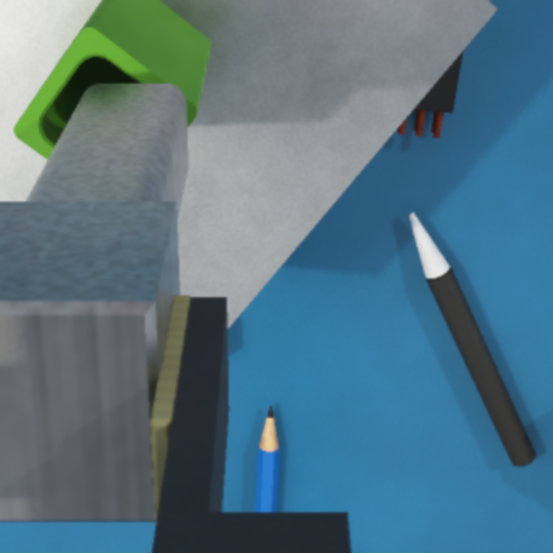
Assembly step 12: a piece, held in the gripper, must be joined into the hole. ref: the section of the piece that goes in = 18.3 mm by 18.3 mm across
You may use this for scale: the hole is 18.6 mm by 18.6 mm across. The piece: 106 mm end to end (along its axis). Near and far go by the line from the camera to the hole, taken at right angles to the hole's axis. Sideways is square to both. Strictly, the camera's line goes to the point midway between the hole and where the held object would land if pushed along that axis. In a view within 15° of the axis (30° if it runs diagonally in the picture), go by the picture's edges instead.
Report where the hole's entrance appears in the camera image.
[105, 121]
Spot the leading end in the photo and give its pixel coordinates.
[135, 135]
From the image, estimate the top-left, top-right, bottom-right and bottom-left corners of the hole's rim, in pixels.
[91, 48], [177, 112], [117, 191], [33, 129]
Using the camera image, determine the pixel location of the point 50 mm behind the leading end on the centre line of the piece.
[101, 232]
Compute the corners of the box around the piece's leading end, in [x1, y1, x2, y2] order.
[80, 83, 189, 185]
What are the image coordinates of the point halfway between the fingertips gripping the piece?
[67, 351]
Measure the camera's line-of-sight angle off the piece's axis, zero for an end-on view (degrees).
17°
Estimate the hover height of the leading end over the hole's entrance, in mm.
5.3 mm
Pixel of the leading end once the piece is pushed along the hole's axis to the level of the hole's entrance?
[138, 127]
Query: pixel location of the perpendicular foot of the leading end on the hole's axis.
[101, 129]
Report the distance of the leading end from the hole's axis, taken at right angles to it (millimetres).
6.1 mm
